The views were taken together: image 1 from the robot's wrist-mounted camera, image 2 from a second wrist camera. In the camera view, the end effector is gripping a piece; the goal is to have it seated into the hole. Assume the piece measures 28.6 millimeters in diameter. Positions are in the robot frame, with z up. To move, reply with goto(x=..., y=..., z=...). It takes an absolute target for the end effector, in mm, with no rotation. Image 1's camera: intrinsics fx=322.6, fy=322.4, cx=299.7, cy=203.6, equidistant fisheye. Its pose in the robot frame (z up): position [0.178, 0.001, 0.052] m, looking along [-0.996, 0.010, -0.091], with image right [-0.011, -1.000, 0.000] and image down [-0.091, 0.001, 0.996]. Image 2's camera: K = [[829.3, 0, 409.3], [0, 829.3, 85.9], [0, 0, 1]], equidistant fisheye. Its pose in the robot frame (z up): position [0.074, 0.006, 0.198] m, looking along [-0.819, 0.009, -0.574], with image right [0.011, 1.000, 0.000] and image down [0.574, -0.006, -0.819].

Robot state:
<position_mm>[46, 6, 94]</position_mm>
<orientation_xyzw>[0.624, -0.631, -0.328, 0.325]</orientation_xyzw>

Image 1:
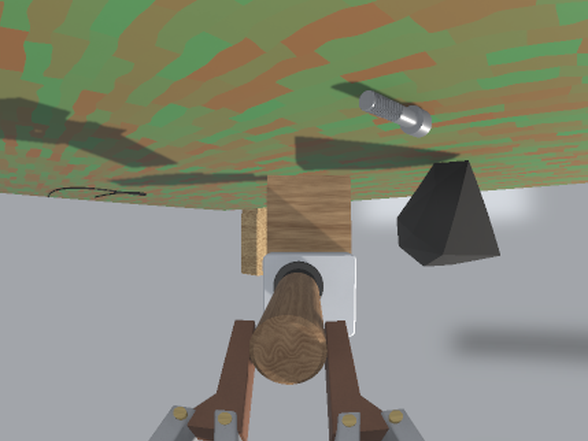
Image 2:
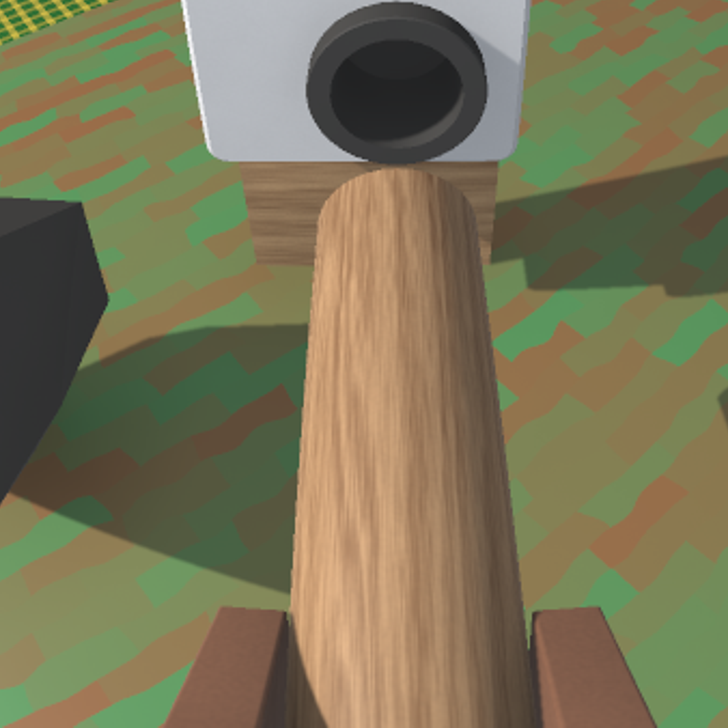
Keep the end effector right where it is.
goto(x=46, y=6, z=94)

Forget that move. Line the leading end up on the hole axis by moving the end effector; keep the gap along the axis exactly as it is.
goto(x=46, y=6, z=96)
